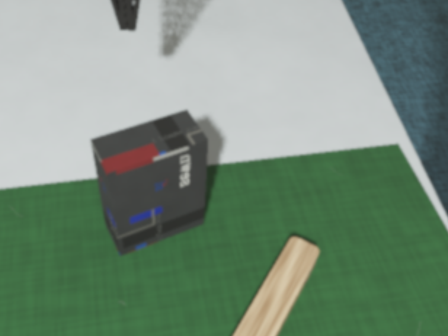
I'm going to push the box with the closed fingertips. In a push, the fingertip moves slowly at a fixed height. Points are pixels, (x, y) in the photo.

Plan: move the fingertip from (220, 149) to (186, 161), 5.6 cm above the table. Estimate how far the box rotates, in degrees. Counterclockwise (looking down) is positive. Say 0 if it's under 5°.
0

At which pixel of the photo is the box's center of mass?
(152, 185)

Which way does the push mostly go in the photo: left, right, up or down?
left
